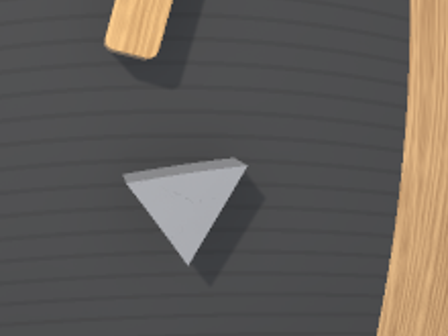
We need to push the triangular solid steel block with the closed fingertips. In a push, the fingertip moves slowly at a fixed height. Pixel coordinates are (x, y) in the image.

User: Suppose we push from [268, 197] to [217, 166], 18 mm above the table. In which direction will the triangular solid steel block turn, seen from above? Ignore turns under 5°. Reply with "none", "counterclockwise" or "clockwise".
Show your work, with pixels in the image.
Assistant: In the image, it goes mostly left.
The center of mass is at [183, 199].
The push's line passes above the center of mass.
Pushing left, above the center of mass, turns it counterclockwise.
Answer: counterclockwise
